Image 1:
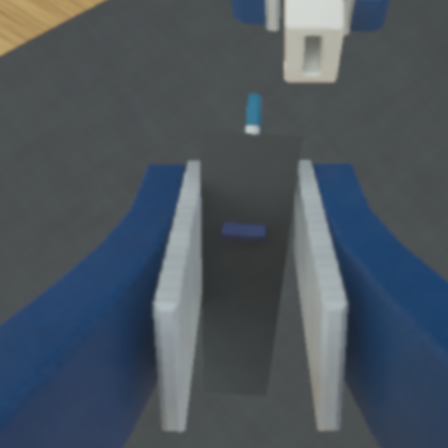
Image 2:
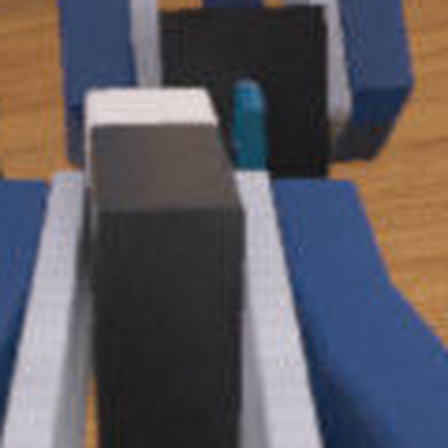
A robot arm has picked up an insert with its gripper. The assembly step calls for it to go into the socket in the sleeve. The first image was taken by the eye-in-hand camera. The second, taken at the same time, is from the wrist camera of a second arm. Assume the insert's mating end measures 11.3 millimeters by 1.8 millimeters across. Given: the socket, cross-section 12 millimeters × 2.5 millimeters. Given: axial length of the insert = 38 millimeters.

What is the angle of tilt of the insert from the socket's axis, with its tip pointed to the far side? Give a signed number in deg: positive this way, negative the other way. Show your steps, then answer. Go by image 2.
Tip at [254, 175]
30 mm back along its center line: [228, 105]
If it were straight, that would be at [215, 73]
The difference has a component of 33.4 px to the far side
At about 11.05 px/mm, that's 33.4 / 11.05 = 3.0 mm
Its tail end leans asin(3.0 / 30) = 6° that way, so its tip points to the near side
Final answer: -6
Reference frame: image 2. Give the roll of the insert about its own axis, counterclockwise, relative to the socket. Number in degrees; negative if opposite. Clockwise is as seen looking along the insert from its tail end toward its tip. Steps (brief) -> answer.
Across its tip, its midline runs from [243, 176] to [264, 175]
Matched to the socket, that would run from [243, 175] to [264, 175]
So it's rolled about 2° clockwise
Final answer: -2
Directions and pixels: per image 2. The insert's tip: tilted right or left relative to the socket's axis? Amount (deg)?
left, 1°
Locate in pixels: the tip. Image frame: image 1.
[254, 105]
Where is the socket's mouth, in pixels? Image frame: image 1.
[312, 57]
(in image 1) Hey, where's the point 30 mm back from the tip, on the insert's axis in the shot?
[240, 327]
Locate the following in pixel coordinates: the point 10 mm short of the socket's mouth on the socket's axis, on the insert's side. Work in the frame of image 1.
[312, 122]
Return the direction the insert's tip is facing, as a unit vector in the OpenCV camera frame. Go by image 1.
[0.06, -0.95, 0.30]
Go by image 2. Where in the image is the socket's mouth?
[146, 215]
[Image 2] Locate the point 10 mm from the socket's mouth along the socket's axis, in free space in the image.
[139, 171]
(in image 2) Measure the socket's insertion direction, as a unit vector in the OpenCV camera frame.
[0.06, 0.23, -0.97]
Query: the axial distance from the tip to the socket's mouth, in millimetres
7.6 mm
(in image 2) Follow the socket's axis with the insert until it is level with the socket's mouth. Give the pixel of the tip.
[266, 209]
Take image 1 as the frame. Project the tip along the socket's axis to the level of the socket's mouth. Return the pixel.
[256, 55]
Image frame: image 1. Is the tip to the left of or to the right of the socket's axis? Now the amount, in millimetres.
left, 7.9 mm
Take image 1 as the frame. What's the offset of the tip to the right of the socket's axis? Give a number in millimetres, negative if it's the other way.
-7.9
